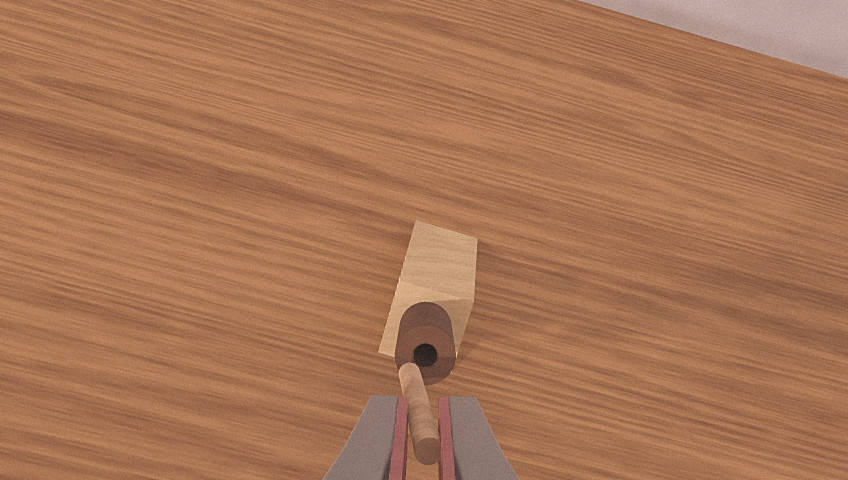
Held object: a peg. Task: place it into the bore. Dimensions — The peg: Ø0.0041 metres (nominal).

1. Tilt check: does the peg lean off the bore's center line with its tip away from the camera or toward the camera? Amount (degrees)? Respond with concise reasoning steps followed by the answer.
If it were straight, the peg would be seen about 20° from end-on
It's seen about 20° from end-on
Its back end leans 20 - 20 = 0°
Answer: 0°
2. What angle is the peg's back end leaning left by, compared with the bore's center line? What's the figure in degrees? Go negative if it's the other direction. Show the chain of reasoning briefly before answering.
Tip at x=409, y=372
30 mm back along its center line: x=427, y=444
If it were straight, that would be at x=403, y=446
The difference has a component of 24.3 px right
At about 7.0 px/mm, that's 24.3 / 7.0 = 3.5 mm
Its back end leans asin(3.5 / 30) = 7° that way, so its tip points left
Answer: -7
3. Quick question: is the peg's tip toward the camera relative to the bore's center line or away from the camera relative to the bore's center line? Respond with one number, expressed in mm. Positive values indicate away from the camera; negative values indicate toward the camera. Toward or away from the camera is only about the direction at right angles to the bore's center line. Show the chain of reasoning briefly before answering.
Tip at x=409, y=372, bore at x=425, y=355
Gap along the axis ≈ 2.3 mm
Pushed straight in, it lands at x=409, y=368
Its miss has a component of 13.7 px away from the camera
Scale that way ≈ 4.93 px/mm
Offset = 13.7 / 4.93 = 2.8 mm
Answer: 2.8
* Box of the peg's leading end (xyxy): [398, 362, 419, 383]
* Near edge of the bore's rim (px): x=425, y=344
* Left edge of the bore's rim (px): x=413, y=355
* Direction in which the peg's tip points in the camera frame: [-0.11, -0.12, 0.99]
